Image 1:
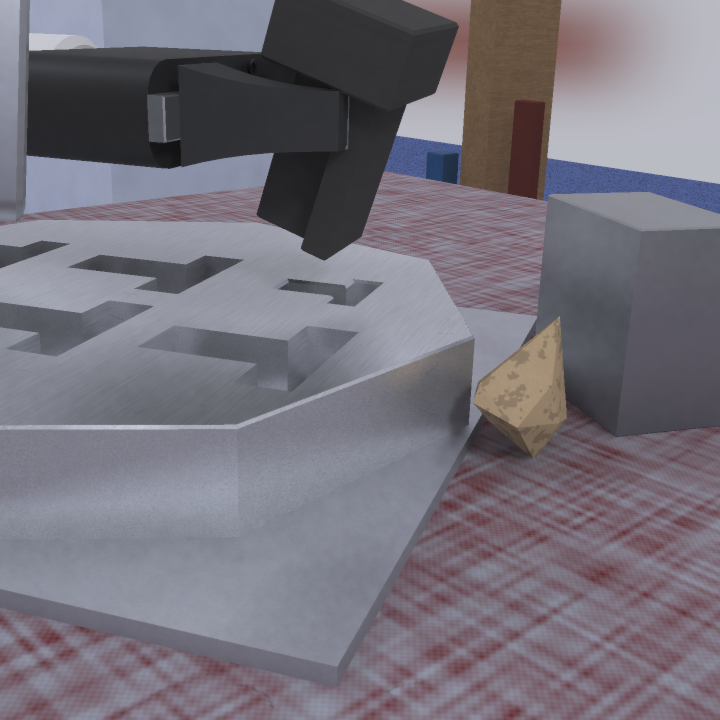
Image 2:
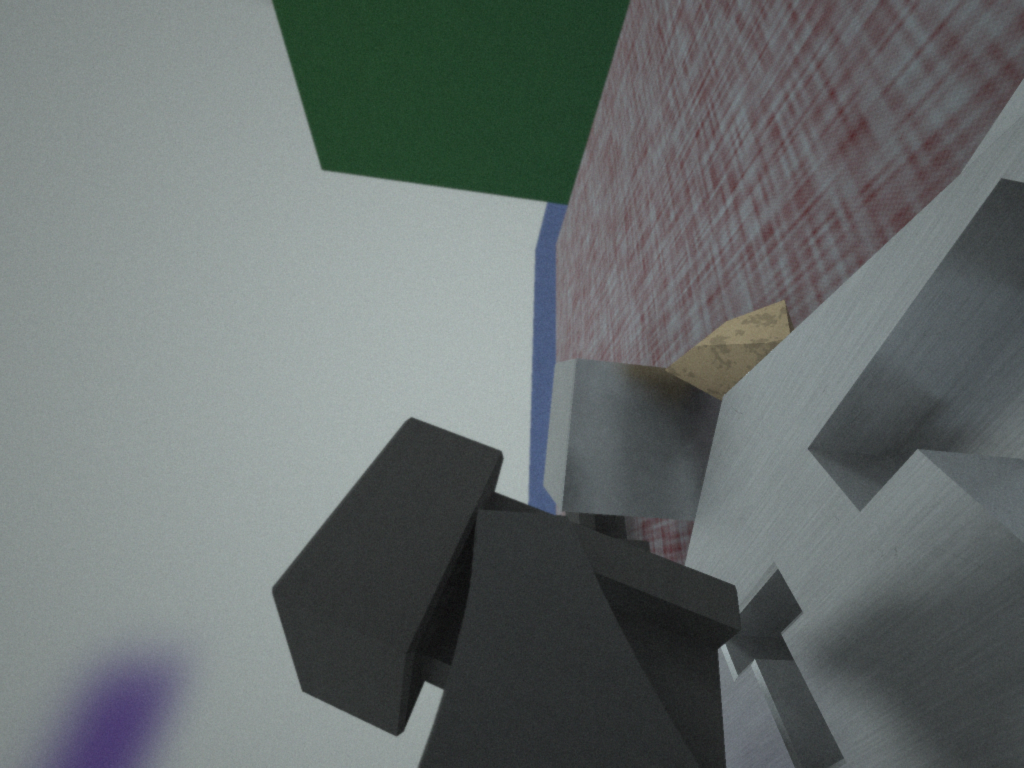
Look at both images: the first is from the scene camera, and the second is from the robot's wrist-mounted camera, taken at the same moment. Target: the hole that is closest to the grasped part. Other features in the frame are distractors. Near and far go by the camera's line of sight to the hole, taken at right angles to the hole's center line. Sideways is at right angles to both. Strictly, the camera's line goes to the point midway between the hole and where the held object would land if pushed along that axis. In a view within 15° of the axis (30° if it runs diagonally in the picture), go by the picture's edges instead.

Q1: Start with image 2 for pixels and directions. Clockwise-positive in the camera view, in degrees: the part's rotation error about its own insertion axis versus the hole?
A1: 3°
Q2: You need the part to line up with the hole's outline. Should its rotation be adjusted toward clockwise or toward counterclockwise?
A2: It should be adjusted toward counterclockwise.
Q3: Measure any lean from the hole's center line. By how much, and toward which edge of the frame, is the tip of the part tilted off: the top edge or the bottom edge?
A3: 19° toward the bottom edge
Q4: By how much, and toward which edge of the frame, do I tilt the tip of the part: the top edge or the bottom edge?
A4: 19° toward the top edge
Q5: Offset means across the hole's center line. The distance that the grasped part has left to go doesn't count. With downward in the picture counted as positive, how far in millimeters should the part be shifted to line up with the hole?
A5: -4 mm
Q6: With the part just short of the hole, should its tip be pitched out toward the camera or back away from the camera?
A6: Back away from the camera
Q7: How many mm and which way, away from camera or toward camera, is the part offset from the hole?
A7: 6 mm toward the camera.
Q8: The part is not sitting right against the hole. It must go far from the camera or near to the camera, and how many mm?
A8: Far from the camera, by 6 mm.
